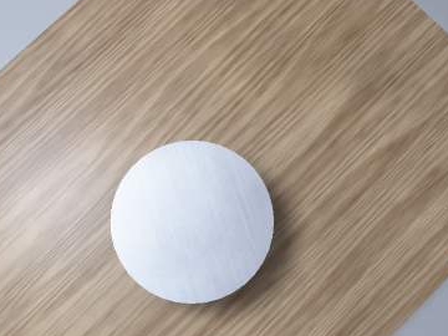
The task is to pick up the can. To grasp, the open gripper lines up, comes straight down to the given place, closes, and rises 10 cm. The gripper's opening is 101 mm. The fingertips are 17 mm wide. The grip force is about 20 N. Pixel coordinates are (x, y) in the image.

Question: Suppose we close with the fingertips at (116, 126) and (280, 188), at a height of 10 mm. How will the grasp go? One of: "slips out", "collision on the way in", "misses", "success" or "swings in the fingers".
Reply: slips out
